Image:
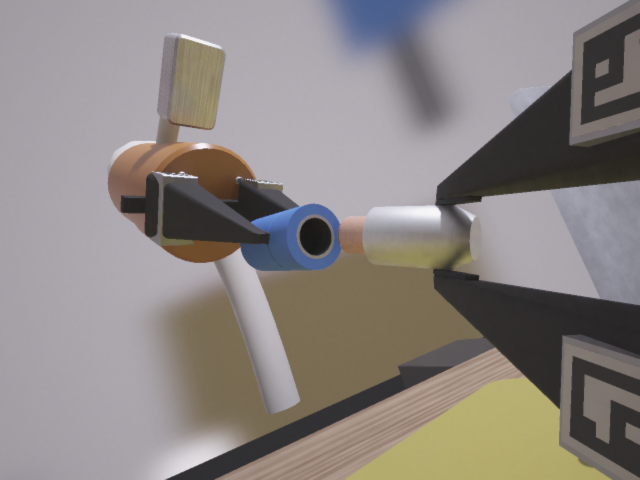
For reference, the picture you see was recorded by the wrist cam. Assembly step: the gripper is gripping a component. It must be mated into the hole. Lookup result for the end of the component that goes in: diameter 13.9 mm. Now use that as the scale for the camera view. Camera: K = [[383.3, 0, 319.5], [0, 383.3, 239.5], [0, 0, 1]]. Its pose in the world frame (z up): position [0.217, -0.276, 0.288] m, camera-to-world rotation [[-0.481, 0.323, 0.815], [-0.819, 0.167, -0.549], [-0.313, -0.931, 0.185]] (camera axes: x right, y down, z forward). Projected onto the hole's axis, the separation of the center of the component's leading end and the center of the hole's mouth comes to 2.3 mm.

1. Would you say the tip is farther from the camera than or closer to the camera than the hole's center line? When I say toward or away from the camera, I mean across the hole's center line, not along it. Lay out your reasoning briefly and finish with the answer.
Tip at (344, 234), hole at (315, 236)
Gap along the axis ≈ 2.3 mm
Pushed straight in, it lands at (340, 235)
Its miss has a component of 24.8 px farther from the camera
Scale that way ≈ 2.17 px/mm
Offset = 24.8 / 2.17 = 11.4 mm
Answer: Farther
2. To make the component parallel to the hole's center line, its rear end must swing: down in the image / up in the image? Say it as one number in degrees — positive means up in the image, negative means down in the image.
8
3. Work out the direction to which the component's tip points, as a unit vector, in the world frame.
[0.86, 0.32, 0.39]
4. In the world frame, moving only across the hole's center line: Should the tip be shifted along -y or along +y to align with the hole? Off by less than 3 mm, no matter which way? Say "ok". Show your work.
Move down in the image ≈ -1.0 mm, along [0.25, 0.04, -0.97]
Move farther from the camera ≈ -11.4 mm, along [0.01, -1.00, -0.04]
y: -1.0 × 0.04 + -11.4 × -1.0 = 11.4 mm
Answer: +y
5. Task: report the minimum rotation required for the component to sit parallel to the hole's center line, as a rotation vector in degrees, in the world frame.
[5, 9, -18]
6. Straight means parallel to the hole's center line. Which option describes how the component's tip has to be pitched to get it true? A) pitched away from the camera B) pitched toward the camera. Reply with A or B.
A
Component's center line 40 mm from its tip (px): (449, 237)
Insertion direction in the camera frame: [-0.54, 0.08, 0.84]
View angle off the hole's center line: 33°
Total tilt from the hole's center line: 21°
